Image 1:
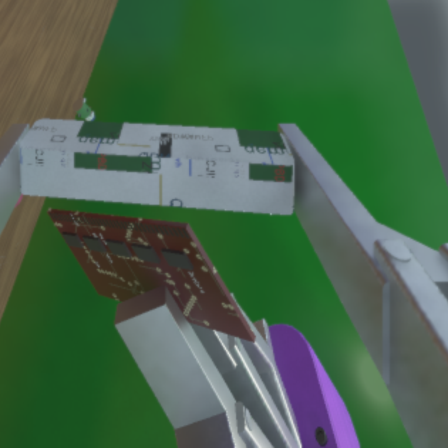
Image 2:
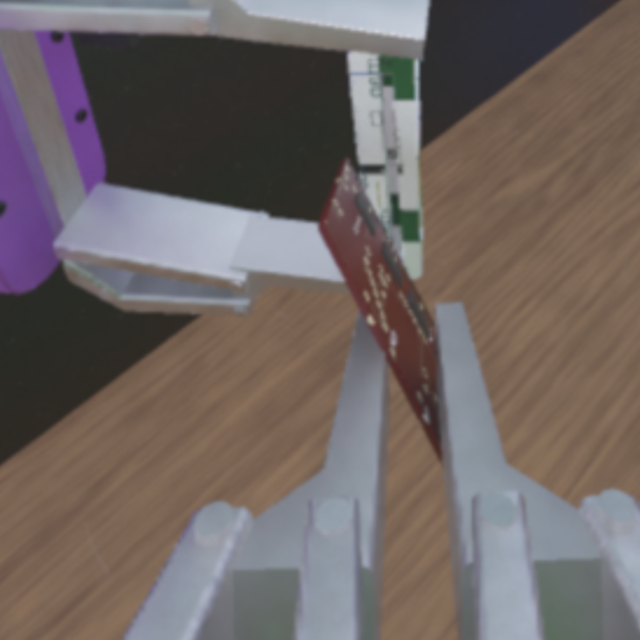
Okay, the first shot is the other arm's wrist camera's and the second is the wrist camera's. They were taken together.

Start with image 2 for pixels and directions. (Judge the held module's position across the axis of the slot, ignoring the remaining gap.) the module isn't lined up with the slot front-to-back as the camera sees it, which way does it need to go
forward, toward the camera
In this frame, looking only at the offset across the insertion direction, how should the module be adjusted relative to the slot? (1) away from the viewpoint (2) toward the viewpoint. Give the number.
2
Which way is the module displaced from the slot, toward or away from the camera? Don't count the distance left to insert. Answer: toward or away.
away
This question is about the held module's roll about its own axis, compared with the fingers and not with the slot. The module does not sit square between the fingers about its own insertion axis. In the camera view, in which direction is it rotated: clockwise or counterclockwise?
Counterclockwise
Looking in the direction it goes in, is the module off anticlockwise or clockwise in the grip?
anticlockwise
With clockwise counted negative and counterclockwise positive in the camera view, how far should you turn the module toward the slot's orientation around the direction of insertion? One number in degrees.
-26°
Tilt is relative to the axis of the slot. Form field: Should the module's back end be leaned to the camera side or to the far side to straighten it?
The back end should be leaned 29° to the far side.
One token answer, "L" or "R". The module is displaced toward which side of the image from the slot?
R
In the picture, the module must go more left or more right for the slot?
More left
